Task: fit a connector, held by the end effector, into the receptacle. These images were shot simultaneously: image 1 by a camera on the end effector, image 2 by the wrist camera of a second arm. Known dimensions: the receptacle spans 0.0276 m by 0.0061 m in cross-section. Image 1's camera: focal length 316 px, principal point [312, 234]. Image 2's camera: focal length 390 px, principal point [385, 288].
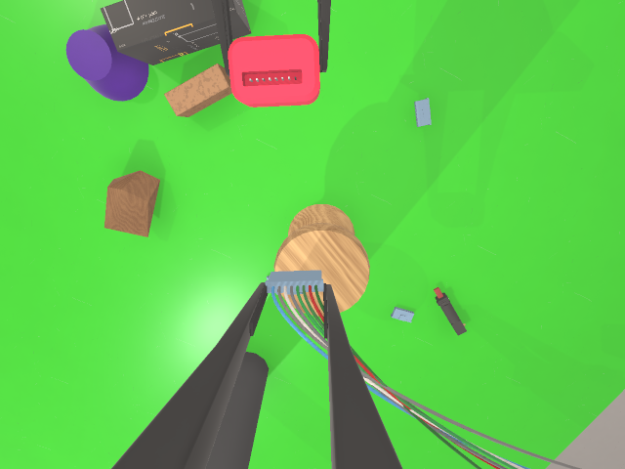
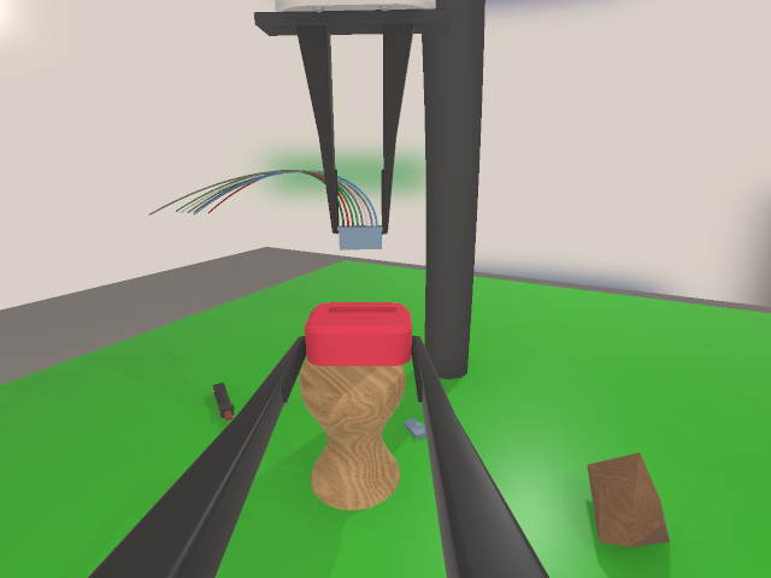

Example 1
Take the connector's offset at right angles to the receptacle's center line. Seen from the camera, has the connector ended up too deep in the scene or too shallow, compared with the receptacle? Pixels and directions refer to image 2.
Too deep
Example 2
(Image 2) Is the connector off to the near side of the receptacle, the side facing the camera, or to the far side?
far
